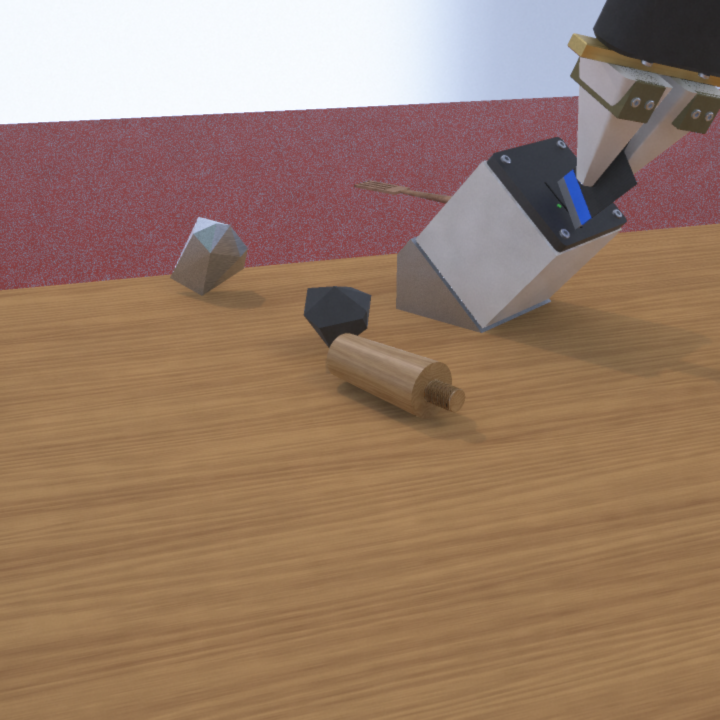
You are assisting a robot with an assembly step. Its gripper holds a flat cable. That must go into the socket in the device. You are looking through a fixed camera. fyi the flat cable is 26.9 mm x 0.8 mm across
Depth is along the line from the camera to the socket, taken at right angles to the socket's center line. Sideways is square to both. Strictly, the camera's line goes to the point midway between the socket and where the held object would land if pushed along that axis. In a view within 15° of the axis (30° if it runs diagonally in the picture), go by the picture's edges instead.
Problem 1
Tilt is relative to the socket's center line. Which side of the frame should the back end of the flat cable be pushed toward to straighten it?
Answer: Left
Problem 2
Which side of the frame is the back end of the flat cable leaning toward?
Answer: Right
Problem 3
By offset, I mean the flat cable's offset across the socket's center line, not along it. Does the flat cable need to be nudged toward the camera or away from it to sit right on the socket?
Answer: Away from it
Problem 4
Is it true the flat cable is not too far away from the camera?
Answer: Yes
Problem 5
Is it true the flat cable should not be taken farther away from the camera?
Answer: No
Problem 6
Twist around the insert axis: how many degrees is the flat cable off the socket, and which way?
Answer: 22.7°, clockwise
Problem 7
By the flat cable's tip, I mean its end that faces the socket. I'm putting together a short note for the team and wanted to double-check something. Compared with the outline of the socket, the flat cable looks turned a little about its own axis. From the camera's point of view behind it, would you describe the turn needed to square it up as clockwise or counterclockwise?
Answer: Counterclockwise
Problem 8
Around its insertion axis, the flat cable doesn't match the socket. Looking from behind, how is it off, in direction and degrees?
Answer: Clockwise by 22.7°
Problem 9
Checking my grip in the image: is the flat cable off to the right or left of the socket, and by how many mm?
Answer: Right, 1.4 mm
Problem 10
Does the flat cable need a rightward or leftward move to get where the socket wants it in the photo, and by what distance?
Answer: Leftward, 1.4 mm
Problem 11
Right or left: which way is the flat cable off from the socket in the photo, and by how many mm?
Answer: Right, 1.4 mm
